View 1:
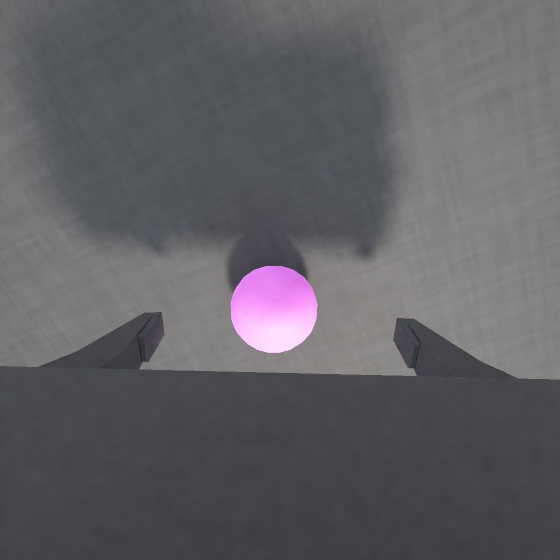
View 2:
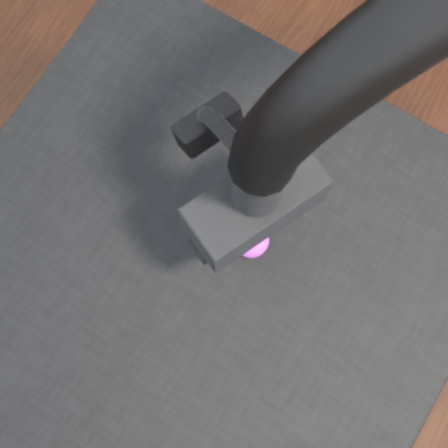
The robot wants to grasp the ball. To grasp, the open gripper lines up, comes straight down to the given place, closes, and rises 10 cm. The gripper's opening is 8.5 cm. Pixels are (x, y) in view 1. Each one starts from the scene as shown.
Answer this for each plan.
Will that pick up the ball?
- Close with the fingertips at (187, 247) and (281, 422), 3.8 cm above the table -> No.
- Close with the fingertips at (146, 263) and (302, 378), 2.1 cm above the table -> No.
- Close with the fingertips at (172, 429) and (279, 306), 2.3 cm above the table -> No.
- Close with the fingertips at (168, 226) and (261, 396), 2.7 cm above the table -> No.
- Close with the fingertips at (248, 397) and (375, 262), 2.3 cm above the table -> No.
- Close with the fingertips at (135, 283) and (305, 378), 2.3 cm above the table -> No.
